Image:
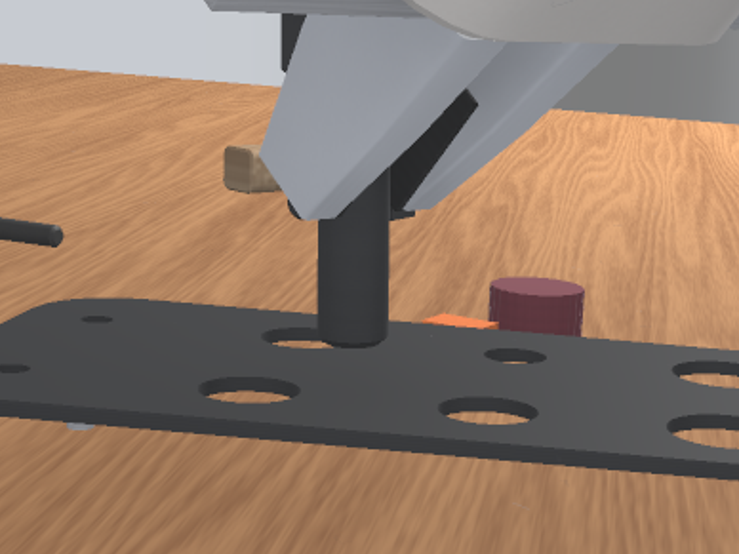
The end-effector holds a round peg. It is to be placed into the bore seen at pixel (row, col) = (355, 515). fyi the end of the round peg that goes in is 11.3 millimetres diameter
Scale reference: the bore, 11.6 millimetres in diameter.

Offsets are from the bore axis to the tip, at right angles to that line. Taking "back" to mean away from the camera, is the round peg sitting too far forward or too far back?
too far forward

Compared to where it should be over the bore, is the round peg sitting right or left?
left

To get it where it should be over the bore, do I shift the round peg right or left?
right

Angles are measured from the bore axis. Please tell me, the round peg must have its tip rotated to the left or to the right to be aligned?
To the left.

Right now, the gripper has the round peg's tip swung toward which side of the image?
Right
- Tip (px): [352, 341]
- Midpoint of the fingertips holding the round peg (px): [346, 184]
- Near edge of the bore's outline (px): [516, 363]
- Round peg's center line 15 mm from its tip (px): [353, 251]
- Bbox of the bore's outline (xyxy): [483, 348, 546, 363]
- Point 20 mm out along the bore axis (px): [522, 248]
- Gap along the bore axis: 8.0 mm
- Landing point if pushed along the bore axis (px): [350, 389]
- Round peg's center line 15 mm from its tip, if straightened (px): [356, 250]
